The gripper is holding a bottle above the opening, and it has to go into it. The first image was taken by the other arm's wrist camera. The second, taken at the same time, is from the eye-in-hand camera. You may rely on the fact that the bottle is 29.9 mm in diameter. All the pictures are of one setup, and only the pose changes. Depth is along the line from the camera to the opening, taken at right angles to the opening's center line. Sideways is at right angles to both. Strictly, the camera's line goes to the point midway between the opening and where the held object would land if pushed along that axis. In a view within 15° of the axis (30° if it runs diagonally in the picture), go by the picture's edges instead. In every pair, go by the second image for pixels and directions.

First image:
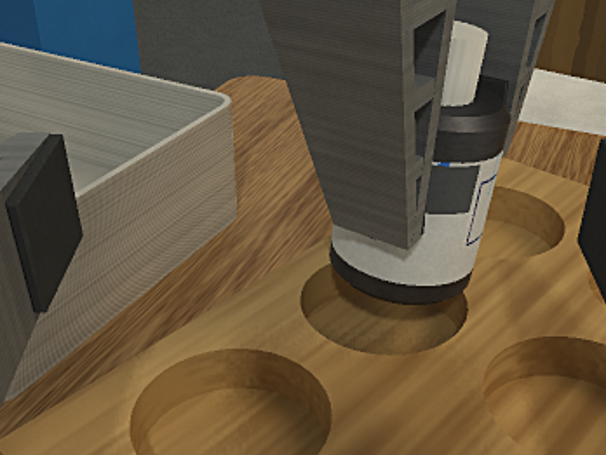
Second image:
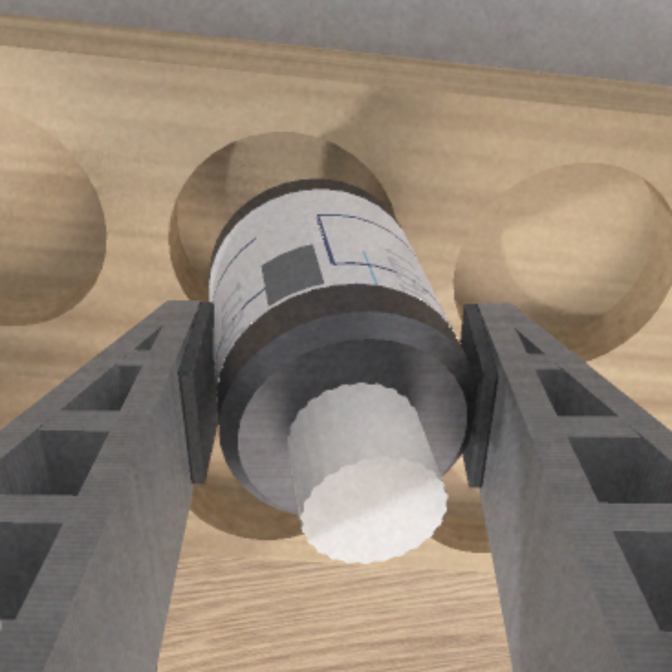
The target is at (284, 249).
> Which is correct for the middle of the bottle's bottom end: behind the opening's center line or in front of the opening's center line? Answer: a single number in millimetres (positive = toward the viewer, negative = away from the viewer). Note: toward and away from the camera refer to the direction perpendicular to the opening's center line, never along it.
-1
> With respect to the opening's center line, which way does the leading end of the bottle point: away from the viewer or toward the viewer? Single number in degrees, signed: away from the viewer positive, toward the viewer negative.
-3
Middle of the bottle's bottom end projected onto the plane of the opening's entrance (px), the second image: (308, 254)

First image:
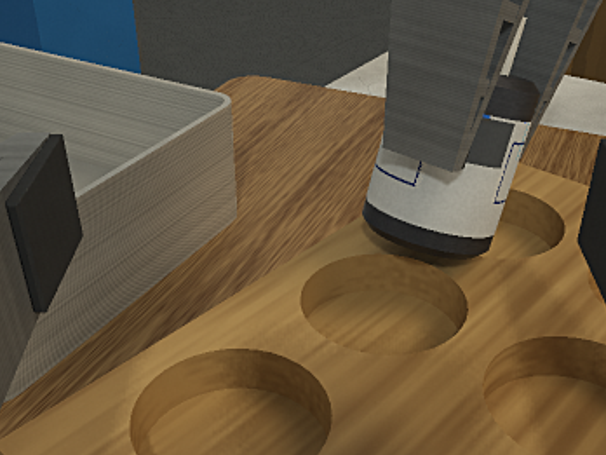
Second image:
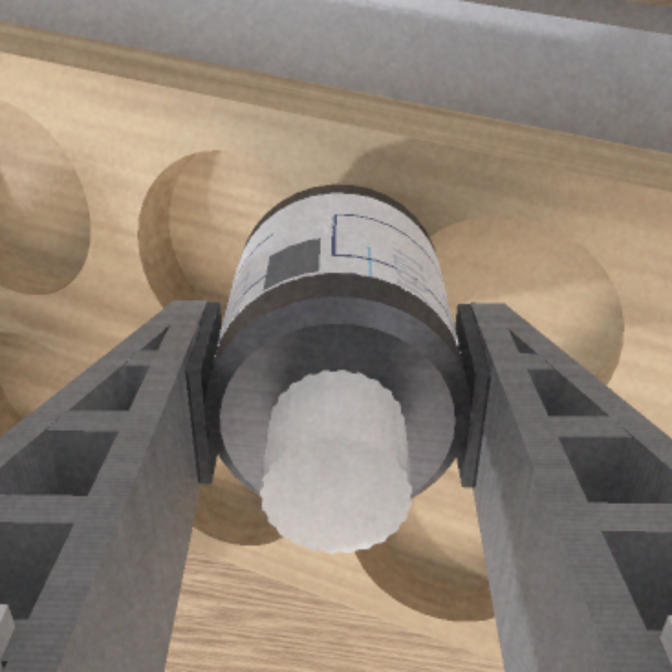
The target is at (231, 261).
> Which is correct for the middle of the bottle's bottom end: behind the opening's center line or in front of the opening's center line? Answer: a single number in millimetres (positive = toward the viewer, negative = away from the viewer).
+16
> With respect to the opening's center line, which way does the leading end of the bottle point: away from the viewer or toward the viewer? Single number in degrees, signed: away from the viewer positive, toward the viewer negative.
+13
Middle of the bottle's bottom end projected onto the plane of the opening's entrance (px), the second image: (348, 267)

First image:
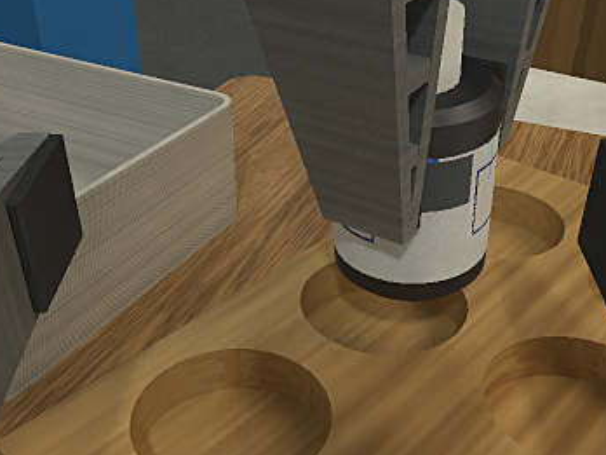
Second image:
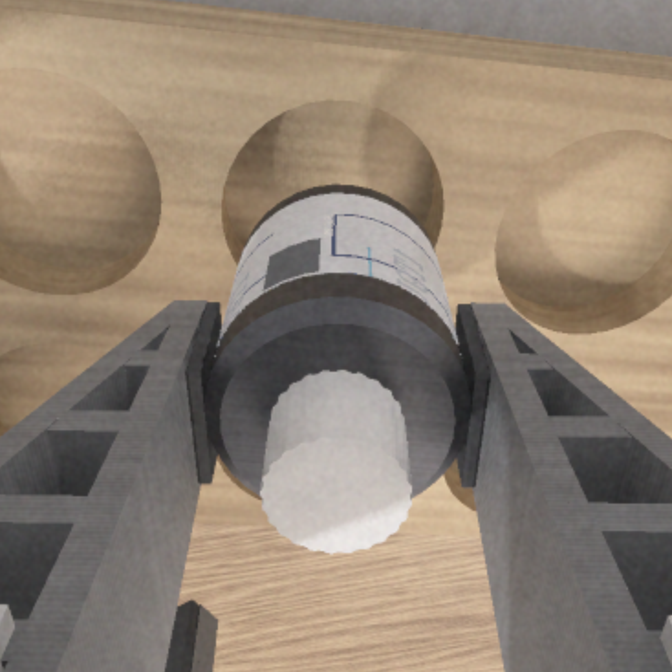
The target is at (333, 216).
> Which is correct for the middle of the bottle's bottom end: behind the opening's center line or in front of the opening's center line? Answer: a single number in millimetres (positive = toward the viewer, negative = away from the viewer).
-5
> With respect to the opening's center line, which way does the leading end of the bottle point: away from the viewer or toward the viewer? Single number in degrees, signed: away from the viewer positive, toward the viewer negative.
+1
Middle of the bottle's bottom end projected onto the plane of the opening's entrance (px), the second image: (334, 245)

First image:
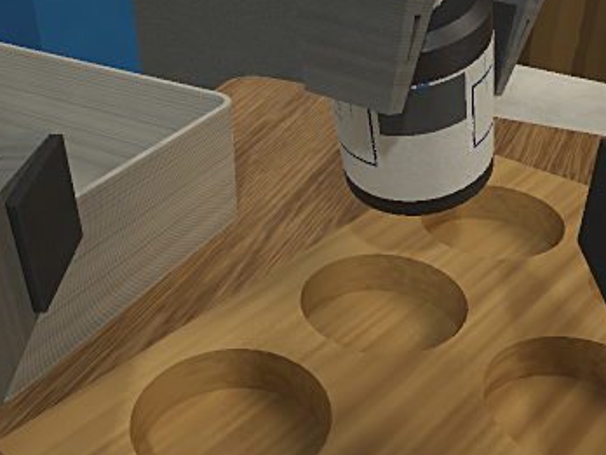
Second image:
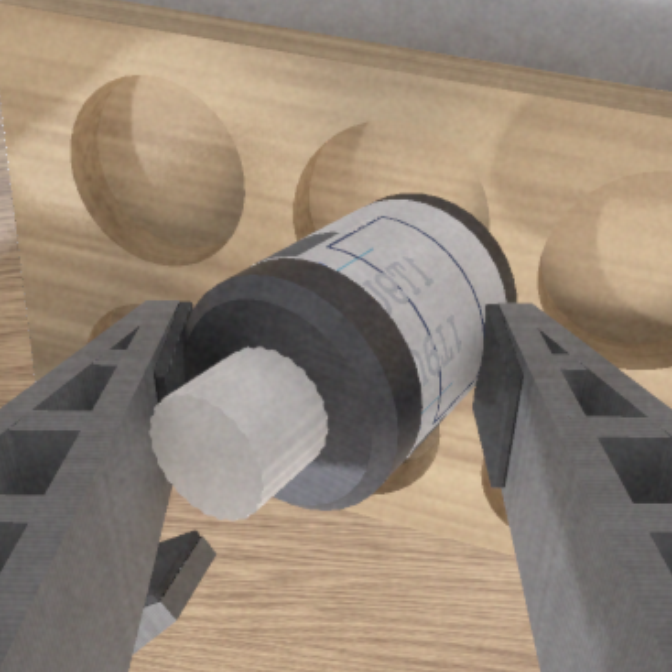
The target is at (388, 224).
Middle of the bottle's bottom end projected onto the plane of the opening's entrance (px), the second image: (450, 230)
